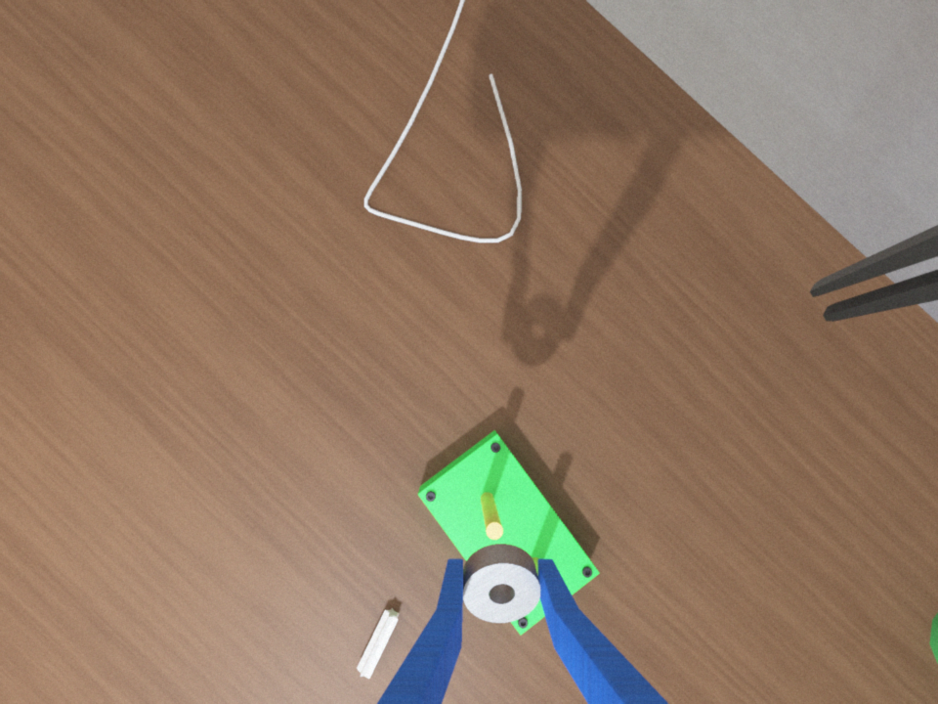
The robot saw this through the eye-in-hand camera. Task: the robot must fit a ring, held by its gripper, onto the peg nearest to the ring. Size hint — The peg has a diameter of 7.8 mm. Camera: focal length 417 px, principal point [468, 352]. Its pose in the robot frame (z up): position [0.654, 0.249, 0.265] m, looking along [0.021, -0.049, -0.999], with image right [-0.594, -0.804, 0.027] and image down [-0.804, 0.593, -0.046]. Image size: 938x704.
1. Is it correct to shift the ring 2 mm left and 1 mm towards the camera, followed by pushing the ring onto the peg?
Not yet. That move goes the wrong way. Tilt the ring's back end 5 degrees right and 21 degrees towards the camera, pivoting on its leading end. Move the ring 2 mm right and 1 mm towards the camera. Then push it straight on.
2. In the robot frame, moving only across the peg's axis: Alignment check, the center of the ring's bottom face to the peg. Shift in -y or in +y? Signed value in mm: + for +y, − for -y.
-2
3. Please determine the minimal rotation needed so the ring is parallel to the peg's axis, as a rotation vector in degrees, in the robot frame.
[13, 17, 0]
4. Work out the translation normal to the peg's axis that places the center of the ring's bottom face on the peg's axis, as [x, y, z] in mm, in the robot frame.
[0.3, -2.0, 0.0]
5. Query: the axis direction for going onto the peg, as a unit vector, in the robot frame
[0.00, 0.00, -1.00]
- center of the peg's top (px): [494, 530]
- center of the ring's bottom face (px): [499, 572]
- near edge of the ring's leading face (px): [491, 543]
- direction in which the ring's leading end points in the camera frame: [-0.02, -0.32, 0.95]
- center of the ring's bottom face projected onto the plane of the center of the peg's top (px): [491, 534]
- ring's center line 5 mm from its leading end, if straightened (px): [500, 578]
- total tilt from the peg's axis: 21 degrees
